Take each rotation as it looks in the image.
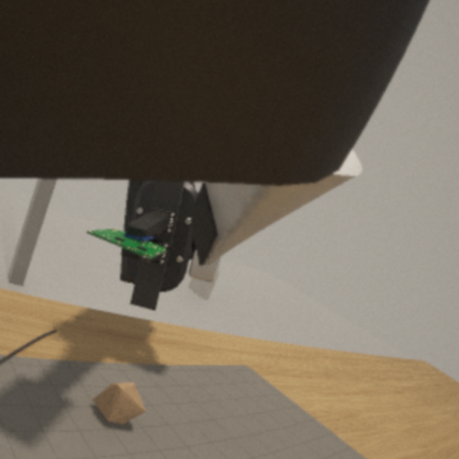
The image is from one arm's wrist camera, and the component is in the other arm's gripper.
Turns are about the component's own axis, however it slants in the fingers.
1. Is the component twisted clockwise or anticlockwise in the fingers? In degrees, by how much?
clockwise, 8°
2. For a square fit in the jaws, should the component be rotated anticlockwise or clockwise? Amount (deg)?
anticlockwise, 8°
